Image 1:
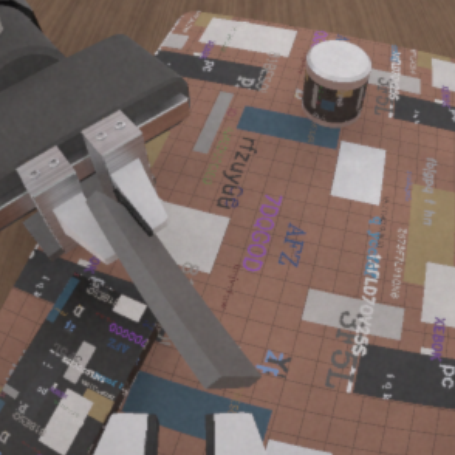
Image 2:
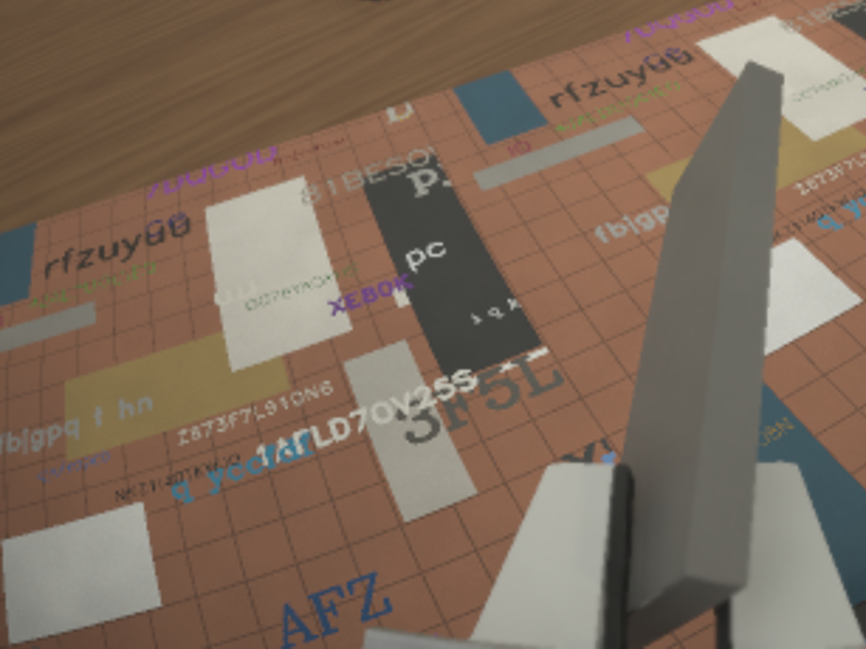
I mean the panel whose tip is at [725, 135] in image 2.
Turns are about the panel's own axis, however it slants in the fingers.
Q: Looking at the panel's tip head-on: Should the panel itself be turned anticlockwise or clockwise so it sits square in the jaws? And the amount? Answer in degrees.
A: Clockwise, 26 degrees
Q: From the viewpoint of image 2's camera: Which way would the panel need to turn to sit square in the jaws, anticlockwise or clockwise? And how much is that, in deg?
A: Anticlockwise, 26 degrees
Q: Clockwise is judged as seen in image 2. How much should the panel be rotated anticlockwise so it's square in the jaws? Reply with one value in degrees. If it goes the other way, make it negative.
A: 26
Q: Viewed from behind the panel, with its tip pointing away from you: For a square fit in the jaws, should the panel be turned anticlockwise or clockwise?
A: Anticlockwise
